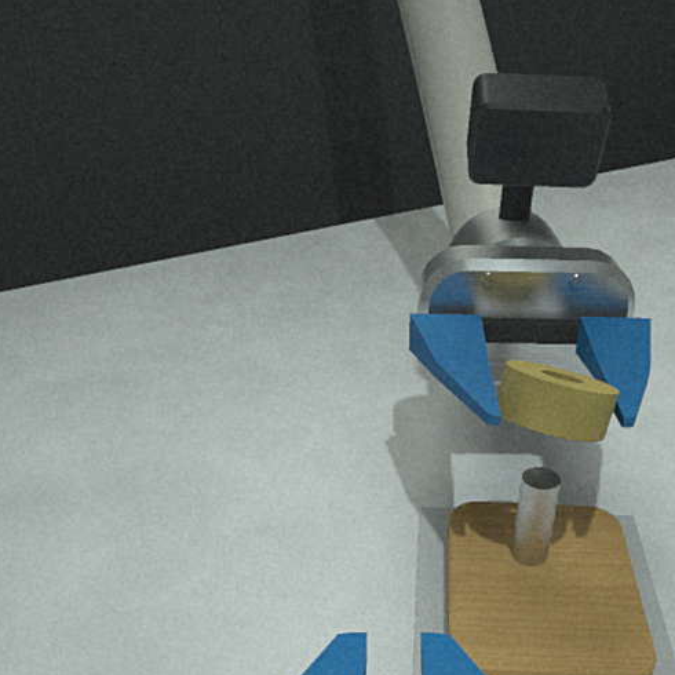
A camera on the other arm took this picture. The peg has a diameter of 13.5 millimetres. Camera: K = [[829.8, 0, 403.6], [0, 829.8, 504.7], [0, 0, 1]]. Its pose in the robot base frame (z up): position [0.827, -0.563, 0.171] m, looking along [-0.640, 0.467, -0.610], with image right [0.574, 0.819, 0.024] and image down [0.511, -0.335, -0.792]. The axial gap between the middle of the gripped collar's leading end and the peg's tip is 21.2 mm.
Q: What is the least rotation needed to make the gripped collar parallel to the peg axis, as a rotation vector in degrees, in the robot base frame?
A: [20, 8, 0]

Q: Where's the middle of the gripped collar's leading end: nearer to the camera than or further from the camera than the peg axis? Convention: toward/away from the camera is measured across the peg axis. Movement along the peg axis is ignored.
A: Further

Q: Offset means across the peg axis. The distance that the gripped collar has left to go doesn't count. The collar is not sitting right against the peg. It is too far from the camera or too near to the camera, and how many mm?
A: Too far from the camera, by 2 mm.

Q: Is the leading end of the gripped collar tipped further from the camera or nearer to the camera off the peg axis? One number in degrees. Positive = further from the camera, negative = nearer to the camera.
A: -20.2

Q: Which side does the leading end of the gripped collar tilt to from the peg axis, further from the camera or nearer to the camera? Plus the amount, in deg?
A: 20.2° nearer

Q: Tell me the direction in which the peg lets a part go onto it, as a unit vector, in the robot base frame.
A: [0.00, 0.00, -1.00]

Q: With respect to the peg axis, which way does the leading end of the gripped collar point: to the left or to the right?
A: Left

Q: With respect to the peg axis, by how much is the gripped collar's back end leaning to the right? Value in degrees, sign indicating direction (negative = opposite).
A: +7.8
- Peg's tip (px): (541, 478)
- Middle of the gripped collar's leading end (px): (548, 423)
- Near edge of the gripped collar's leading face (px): (549, 435)
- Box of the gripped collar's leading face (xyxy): [493, 405, 603, 442]
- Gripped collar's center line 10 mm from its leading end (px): (557, 394)
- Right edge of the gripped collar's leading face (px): (604, 438)
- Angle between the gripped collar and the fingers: 77.4°
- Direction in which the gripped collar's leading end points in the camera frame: [-0.23, 0.92, 0.32]
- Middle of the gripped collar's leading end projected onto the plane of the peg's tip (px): (540, 475)
